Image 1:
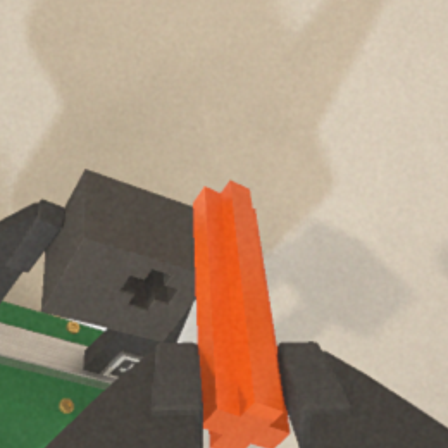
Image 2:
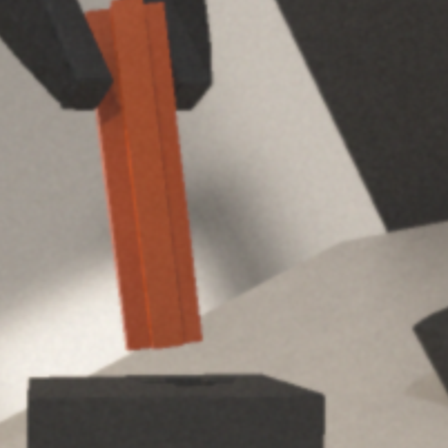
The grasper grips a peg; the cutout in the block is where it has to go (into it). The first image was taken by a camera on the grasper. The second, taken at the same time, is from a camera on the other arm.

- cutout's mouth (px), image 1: (150,290)
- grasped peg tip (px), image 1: (224,205)
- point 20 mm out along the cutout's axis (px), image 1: (156,352)
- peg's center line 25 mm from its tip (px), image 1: (231,280)
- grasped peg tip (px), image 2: (163,345)
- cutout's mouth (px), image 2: (190,381)
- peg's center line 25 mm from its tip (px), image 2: (146,207)
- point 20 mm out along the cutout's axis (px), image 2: (190,238)
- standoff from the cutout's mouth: 3.2 mm
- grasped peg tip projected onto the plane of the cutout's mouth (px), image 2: (163,363)
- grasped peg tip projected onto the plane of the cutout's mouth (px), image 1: (222,197)
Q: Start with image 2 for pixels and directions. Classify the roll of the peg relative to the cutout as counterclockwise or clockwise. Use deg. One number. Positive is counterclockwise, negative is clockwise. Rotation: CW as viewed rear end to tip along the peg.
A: 0
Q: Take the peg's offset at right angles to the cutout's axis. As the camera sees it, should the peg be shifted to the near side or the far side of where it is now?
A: the near side
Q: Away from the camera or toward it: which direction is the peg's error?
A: Away from the camera.
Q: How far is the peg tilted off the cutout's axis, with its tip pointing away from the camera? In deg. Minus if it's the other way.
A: 1
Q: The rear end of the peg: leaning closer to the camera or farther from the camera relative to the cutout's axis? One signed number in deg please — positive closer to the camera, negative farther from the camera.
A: 1
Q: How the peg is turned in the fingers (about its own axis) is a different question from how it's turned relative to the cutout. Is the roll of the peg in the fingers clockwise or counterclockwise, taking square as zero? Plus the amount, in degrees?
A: 29° clockwise
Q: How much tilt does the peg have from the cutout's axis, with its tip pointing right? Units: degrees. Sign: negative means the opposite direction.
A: 7
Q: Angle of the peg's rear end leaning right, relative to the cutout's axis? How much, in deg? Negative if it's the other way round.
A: -7
